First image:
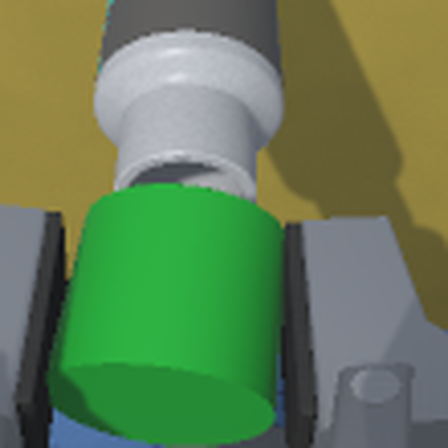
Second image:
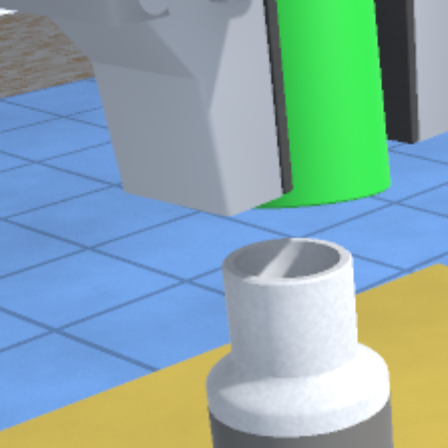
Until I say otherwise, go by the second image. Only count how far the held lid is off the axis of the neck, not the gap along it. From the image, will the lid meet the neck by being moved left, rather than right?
Yes

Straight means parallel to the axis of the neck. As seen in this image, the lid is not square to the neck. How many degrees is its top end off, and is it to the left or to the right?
1.8 degrees, to the left

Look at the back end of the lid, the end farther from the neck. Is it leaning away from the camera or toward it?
Away

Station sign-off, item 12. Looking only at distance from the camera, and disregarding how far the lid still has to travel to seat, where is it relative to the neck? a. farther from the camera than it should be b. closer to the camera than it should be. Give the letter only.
b

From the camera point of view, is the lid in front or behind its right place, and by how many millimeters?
In front, 2.9 mm
